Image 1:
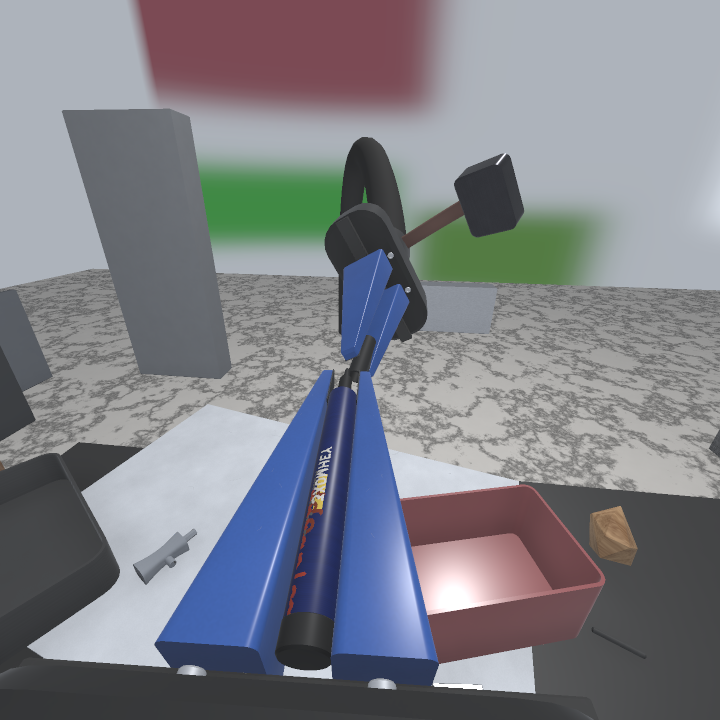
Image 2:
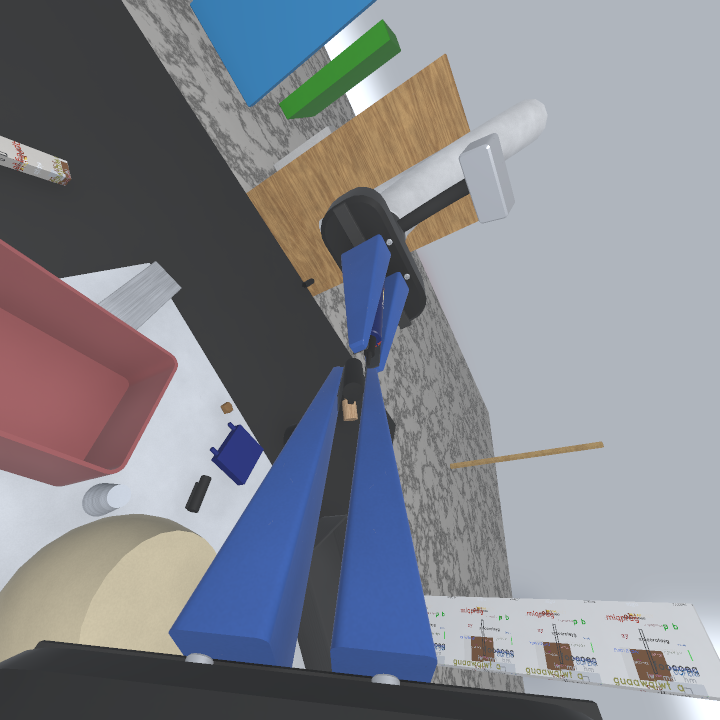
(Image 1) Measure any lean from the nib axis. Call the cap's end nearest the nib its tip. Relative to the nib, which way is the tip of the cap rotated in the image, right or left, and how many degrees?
Left, 9 degrees

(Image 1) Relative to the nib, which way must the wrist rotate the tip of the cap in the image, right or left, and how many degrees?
Right, 9 degrees

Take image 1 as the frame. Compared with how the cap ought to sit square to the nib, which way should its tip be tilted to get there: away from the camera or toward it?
Toward it

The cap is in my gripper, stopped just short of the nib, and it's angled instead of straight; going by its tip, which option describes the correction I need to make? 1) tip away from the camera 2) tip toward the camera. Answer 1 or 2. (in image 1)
2

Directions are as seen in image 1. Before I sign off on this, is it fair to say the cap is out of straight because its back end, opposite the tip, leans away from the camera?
No

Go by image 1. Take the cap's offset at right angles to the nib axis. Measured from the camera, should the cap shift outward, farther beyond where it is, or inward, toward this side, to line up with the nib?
Inward

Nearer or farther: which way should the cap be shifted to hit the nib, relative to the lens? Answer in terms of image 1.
Nearer

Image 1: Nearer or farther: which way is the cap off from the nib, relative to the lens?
Farther

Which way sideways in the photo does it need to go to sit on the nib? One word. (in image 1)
left
